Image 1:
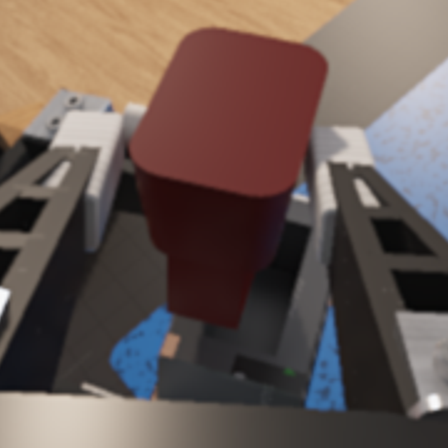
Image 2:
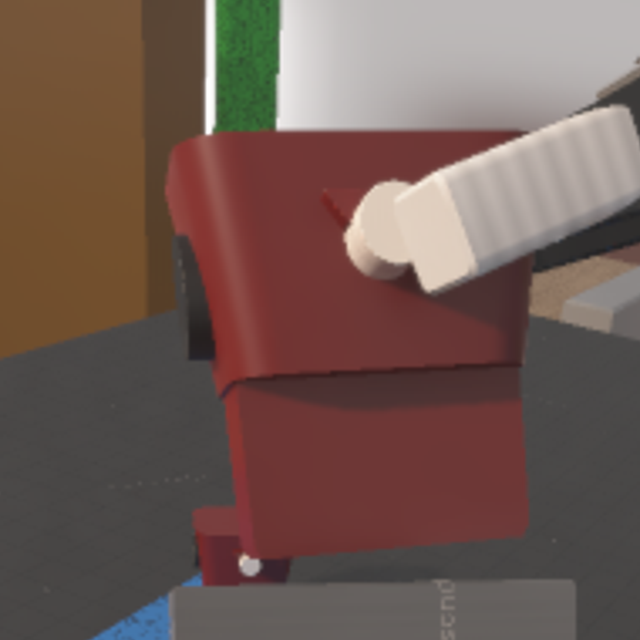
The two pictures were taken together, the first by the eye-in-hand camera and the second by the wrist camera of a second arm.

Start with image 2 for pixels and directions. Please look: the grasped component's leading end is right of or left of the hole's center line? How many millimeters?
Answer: Right, 2.8 mm
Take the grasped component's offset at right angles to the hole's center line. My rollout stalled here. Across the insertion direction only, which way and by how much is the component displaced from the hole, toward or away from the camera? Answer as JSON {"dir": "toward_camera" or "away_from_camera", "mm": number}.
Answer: {"dir": "toward_camera", "mm": 7.0}
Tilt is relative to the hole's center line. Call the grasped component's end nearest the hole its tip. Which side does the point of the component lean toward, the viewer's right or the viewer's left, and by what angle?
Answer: The viewer's right, 3.6°
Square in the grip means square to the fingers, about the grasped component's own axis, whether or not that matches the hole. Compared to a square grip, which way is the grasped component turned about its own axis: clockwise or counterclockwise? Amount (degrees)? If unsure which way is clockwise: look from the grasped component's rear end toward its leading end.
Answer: Clockwise, 12.6°
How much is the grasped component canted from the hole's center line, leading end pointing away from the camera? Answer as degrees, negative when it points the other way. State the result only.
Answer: 3.7
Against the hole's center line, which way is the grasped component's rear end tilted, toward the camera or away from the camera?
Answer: Toward
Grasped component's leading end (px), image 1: [223, 262]
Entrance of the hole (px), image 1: [260, 278]
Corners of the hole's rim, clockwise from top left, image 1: [247, 208], [313, 226], [276, 356], [202, 335]
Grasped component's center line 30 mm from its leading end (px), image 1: [232, 144]
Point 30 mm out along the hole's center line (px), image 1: [280, 176]
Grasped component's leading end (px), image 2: [383, 548]
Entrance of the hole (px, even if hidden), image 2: [360, 585]
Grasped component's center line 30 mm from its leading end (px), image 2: [357, 260]
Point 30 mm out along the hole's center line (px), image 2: [351, 317]
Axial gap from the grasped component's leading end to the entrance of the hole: 3.9 mm
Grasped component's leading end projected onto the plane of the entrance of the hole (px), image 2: [384, 583]
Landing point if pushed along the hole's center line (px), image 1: [221, 273]
